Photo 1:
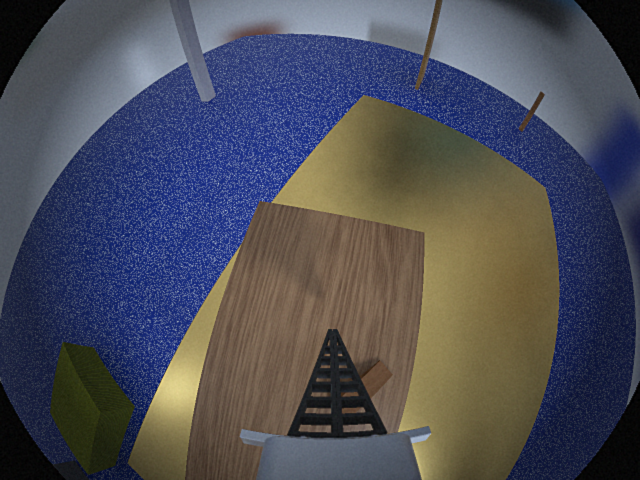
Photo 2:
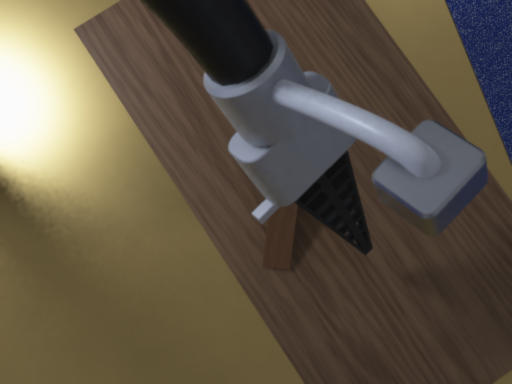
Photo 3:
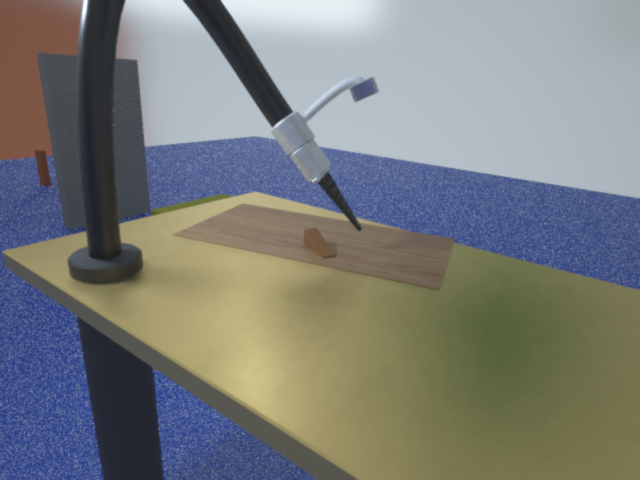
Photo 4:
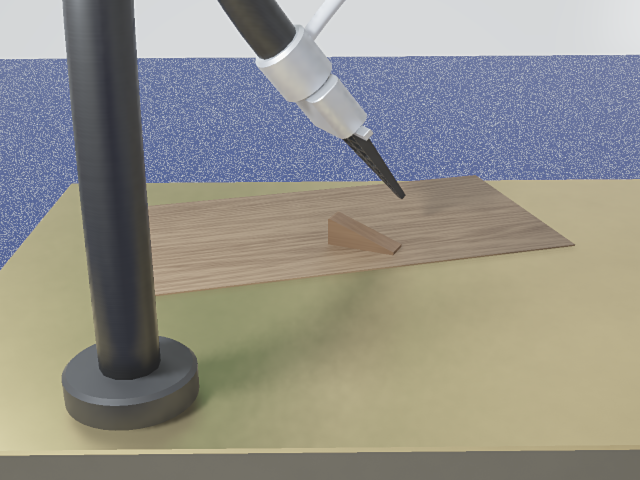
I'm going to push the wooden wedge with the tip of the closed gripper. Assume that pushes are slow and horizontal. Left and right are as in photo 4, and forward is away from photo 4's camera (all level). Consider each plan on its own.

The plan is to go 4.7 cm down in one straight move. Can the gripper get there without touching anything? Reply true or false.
false

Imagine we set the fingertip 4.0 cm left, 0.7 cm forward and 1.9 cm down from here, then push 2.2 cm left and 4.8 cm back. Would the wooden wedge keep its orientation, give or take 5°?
No

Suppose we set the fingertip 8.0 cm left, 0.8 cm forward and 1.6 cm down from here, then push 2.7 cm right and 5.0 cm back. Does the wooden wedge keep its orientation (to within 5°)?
No

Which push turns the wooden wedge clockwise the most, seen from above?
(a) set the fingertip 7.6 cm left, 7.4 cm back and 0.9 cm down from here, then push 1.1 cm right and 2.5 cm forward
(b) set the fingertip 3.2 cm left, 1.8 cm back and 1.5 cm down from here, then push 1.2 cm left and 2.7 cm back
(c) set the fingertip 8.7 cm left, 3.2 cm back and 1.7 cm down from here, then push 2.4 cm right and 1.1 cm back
(a)
